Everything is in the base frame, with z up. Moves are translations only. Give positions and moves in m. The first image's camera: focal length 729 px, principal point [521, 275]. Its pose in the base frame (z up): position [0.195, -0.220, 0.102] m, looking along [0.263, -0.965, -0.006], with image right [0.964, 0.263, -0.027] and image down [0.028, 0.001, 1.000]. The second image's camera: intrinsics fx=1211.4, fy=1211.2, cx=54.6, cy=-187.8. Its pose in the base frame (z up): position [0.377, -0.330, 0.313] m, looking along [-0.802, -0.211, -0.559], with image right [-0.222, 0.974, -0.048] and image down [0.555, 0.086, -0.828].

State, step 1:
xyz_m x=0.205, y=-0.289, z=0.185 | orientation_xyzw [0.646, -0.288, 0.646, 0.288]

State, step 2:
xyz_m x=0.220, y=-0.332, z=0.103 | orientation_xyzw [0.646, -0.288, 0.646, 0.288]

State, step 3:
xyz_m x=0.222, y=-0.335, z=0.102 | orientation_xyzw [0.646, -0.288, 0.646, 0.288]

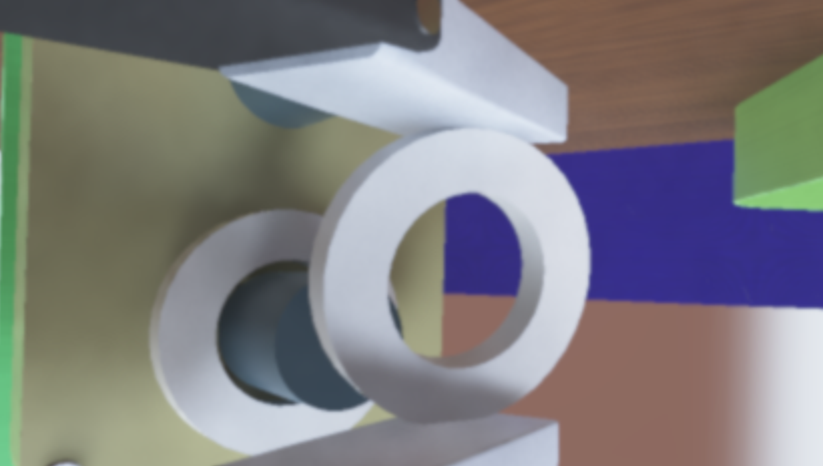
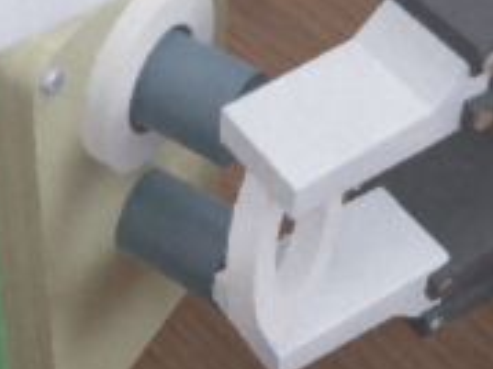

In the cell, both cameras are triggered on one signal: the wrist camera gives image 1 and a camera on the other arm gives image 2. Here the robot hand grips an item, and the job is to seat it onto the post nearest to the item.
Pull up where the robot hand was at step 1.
x=0.205, y=-0.289, z=0.185
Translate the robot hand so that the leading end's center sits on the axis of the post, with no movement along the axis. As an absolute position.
x=0.212, y=-0.330, z=0.113
